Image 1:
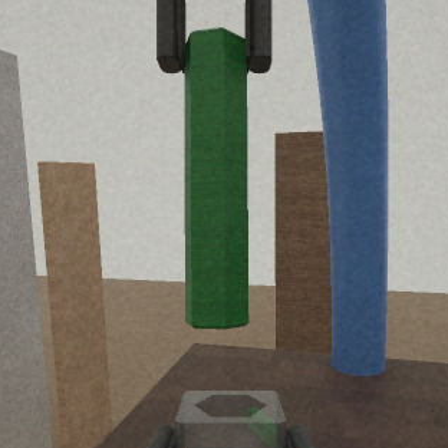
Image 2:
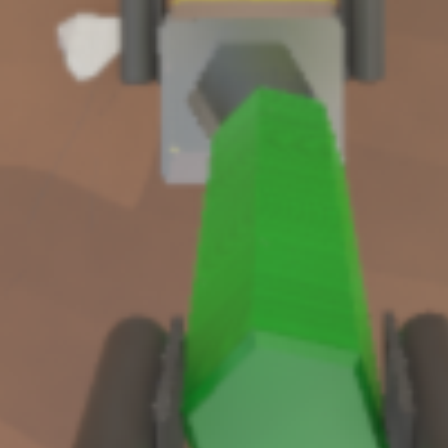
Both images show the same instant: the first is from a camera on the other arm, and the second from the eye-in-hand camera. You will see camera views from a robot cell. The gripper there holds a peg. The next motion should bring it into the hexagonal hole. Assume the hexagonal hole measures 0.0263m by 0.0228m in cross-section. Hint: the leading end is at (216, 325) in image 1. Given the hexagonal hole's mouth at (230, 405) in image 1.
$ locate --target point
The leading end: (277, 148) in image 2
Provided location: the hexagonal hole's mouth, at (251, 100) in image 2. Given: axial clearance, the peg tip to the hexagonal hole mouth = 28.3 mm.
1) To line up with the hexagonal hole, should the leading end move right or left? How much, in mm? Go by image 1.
5.1 mm right
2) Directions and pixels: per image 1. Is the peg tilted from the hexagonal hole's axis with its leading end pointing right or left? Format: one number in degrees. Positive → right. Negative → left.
0.3
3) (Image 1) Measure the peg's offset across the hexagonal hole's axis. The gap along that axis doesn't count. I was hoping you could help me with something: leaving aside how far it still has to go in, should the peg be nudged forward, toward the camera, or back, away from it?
forward
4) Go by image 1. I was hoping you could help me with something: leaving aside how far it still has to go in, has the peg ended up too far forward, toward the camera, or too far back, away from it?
back
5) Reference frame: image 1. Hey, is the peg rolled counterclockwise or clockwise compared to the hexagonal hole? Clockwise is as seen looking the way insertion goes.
clockwise
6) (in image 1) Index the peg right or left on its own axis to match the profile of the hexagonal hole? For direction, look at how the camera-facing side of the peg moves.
right
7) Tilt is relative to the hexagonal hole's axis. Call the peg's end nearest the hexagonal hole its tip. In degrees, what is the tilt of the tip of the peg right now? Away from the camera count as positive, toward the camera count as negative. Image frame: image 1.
-2.1°
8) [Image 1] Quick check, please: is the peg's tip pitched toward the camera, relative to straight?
Yes
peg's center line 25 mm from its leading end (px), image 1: (216, 256)
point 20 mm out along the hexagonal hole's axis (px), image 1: (230, 349)
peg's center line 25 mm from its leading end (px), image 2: (279, 194)
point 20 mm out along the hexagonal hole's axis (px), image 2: (250, 125)
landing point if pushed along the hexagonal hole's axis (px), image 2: (277, 110)
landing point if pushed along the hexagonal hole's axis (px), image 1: (216, 403)
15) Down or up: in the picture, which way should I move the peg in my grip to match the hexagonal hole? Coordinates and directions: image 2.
up
